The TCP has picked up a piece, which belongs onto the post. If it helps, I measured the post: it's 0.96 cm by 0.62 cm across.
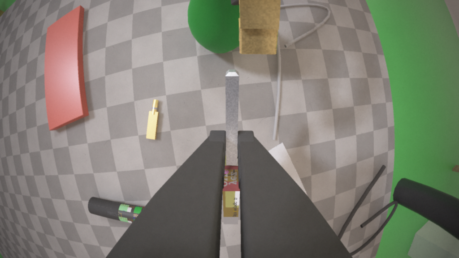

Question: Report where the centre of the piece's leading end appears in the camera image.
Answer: (256, 46)
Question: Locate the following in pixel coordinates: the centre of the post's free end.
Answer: (232, 70)
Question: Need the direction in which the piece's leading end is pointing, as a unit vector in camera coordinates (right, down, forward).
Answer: [0.04, 0.70, 0.72]
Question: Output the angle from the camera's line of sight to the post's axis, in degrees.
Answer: 79
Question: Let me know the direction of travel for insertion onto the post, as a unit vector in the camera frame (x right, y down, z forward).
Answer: [0.00, 0.87, 0.49]
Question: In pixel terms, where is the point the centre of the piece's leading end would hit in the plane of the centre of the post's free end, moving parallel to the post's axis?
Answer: (255, 76)
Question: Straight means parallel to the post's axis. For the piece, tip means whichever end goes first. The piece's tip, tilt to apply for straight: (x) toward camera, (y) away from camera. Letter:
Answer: x
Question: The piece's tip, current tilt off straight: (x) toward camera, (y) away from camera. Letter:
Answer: y
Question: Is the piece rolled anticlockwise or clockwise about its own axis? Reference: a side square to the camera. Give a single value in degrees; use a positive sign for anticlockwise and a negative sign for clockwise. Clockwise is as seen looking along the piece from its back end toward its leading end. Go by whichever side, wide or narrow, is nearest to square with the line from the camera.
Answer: 6
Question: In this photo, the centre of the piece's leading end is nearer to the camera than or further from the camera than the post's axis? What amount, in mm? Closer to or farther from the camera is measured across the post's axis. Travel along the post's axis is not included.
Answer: Unclear from this view: probably between 18 mm nearer and 7 mm nearer. I'd look again from closer, or from another side.
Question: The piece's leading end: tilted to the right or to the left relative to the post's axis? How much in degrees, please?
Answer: 1 deg right
